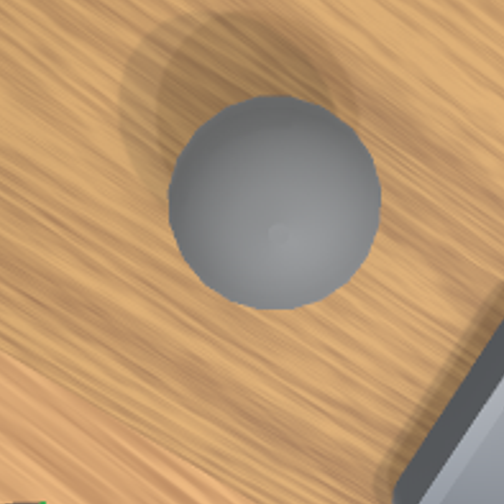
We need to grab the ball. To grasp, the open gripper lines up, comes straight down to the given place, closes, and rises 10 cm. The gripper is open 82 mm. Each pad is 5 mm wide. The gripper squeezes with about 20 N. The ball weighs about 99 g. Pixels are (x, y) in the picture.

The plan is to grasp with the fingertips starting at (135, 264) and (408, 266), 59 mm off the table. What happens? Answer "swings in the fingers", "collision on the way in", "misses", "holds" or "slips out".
slips out
